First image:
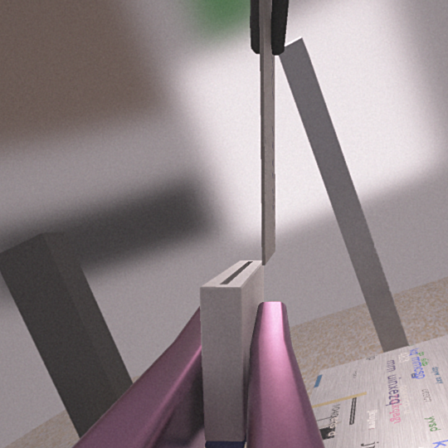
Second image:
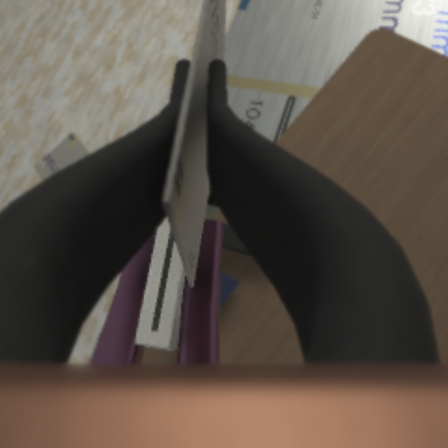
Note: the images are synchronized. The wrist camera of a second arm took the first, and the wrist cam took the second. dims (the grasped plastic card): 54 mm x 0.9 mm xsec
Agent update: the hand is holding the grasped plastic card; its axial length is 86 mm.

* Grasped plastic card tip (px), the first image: (270, 257)
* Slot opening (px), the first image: (240, 270)
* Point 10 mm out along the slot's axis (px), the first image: (239, 235)
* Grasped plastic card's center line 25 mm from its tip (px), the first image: (269, 174)
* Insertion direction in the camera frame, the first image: [-0.01, 0.98, 0.19]
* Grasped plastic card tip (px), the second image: (207, 187)
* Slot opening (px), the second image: (174, 224)
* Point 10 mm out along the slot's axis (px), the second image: (171, 216)
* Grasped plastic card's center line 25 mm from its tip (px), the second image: (206, 159)
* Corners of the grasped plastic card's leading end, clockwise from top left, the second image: (219, 108), (222, 108), (194, 281), (190, 281)
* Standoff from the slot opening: 2.9 mm
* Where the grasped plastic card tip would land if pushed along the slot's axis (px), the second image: (207, 190)
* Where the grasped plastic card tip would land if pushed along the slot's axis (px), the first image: (270, 266)
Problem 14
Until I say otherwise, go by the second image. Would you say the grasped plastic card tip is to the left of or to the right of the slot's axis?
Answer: Right
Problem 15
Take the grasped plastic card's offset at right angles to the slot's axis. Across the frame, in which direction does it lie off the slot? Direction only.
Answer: right
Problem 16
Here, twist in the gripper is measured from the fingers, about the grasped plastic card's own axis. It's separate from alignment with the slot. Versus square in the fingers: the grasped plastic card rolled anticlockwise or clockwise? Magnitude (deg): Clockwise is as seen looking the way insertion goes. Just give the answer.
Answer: Clockwise, 8°
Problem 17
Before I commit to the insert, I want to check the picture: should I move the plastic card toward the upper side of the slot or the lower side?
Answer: Move it toward the lower side in the picture.
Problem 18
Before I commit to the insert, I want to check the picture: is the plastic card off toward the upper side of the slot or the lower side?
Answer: It's off toward the upper side in the picture.
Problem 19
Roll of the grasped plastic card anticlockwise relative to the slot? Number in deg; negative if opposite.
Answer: 0
